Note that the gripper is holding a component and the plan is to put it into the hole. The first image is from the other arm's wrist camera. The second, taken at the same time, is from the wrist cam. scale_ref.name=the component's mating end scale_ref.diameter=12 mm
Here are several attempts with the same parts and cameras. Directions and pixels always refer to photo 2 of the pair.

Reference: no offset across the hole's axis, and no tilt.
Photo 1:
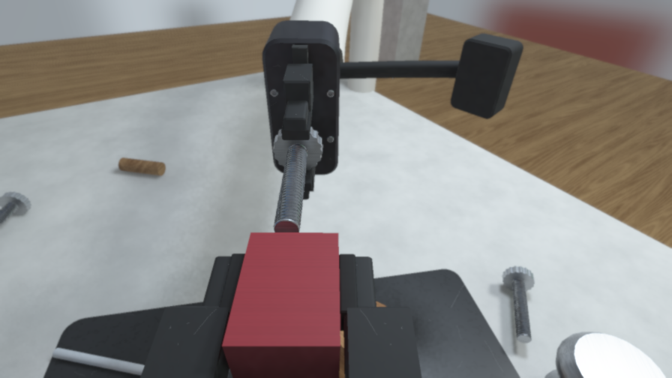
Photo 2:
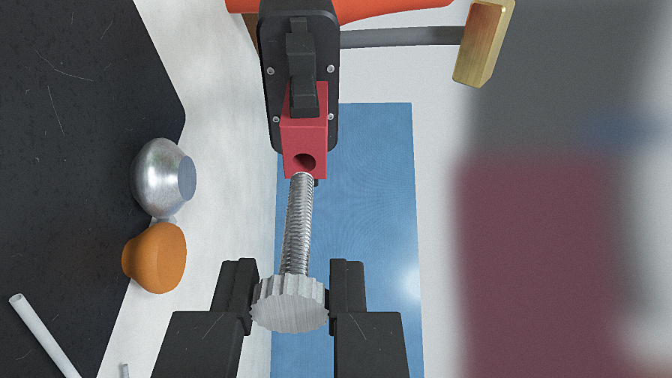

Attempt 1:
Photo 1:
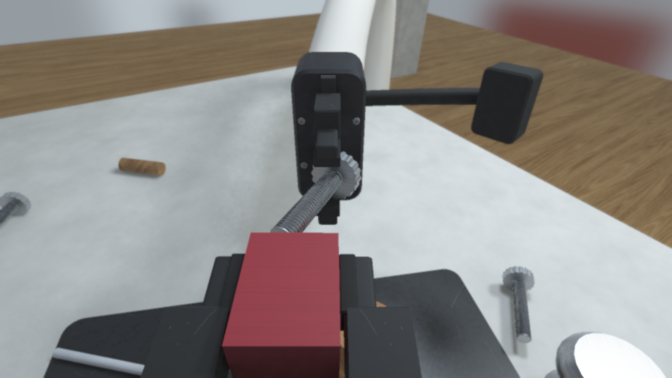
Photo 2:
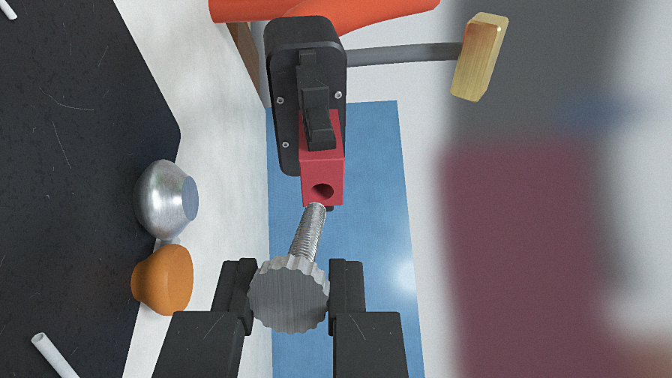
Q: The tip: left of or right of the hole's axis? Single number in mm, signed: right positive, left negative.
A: -4.0

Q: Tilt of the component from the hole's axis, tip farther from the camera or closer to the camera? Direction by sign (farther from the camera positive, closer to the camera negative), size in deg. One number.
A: 22

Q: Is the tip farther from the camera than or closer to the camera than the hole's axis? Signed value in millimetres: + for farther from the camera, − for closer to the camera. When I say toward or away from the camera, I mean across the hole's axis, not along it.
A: 2.8
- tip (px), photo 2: [315, 211]
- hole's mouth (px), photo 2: [321, 192]
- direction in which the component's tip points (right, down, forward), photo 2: [0.08, -0.37, 0.92]
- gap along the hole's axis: 11.6 mm

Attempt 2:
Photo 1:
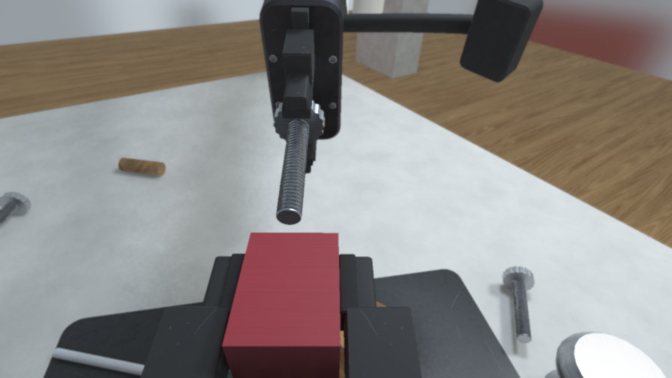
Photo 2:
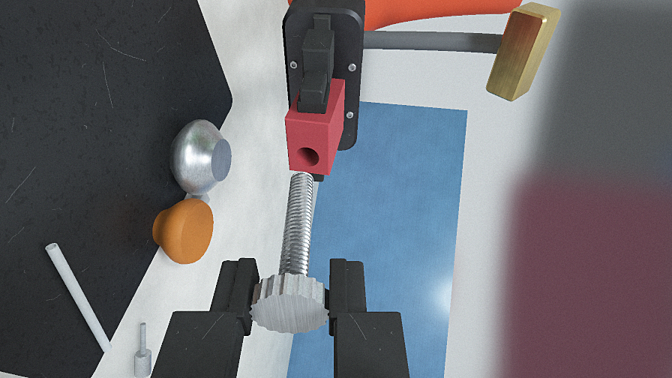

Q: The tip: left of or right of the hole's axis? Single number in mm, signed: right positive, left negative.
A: 1.7

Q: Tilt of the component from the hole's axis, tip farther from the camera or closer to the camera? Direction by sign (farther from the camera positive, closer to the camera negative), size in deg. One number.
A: 4

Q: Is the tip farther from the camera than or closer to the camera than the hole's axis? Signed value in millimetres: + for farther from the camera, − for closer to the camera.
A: -1.1
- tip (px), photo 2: [302, 179]
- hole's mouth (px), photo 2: [307, 157]
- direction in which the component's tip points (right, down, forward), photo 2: [0.00, -0.68, 0.73]
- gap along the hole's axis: 18.9 mm

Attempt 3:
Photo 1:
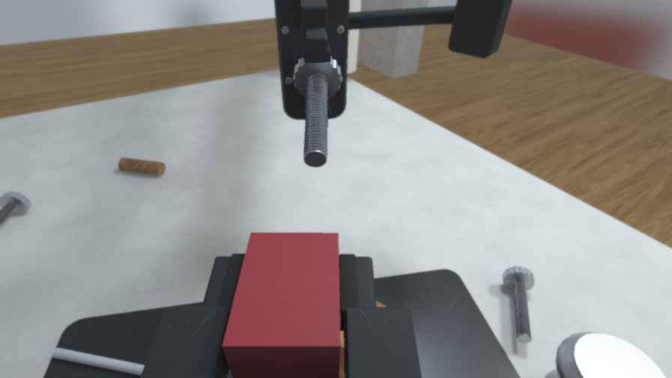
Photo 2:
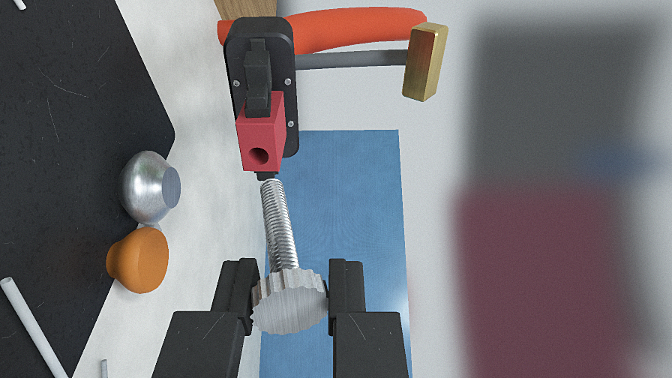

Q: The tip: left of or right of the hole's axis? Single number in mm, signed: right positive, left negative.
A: 11.2

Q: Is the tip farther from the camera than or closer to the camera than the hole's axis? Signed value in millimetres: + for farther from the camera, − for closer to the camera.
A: -15.8
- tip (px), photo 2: [271, 187]
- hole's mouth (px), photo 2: [258, 156]
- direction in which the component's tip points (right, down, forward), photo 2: [-0.23, -0.61, 0.76]
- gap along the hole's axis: 46.1 mm

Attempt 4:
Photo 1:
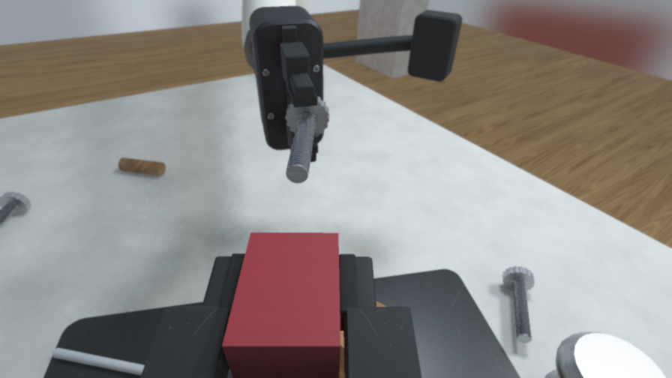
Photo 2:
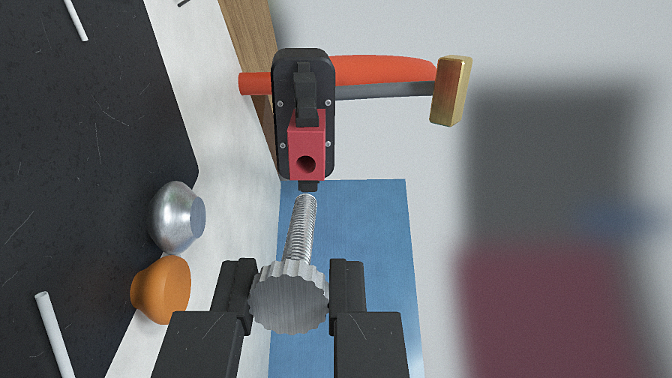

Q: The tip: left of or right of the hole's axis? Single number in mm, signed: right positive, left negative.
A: 3.0

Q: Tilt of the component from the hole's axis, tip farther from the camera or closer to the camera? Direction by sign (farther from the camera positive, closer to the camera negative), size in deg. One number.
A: 1

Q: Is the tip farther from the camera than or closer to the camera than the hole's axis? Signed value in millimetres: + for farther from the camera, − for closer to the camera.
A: -2.3
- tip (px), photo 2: [305, 202]
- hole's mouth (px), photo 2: [305, 164]
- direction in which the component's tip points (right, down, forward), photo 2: [0.01, -0.46, 0.89]
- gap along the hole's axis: 50.4 mm
